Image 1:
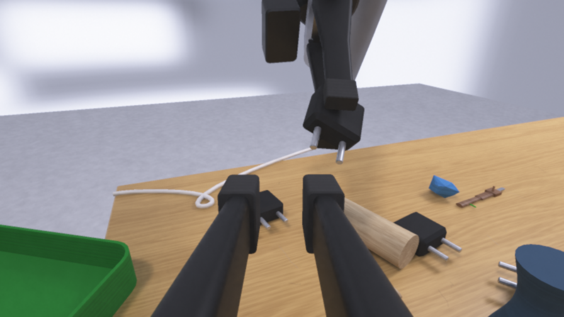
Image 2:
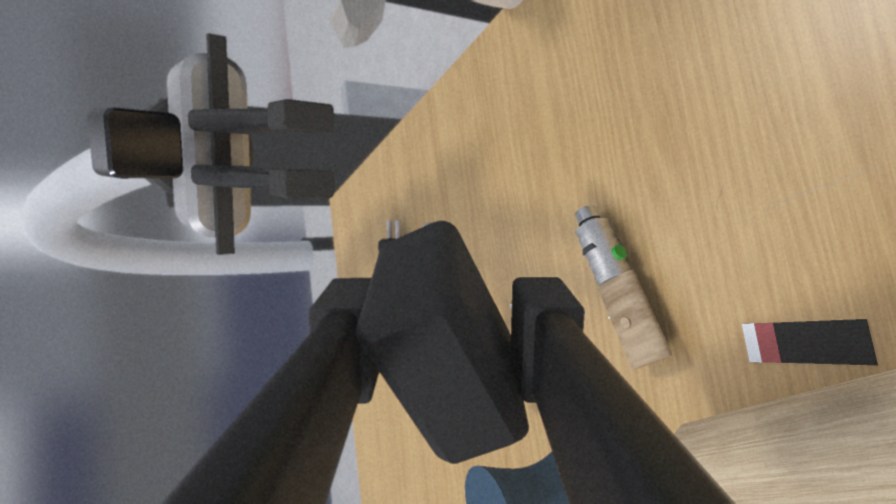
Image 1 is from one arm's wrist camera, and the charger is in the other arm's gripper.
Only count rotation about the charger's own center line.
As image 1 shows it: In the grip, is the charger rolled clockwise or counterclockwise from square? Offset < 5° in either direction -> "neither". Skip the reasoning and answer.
clockwise
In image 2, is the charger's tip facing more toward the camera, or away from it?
away
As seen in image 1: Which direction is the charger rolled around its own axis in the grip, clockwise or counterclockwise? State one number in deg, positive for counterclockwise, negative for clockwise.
-25
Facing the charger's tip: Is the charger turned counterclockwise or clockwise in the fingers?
clockwise
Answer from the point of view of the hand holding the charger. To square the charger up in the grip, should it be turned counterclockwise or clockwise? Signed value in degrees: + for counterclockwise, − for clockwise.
-25
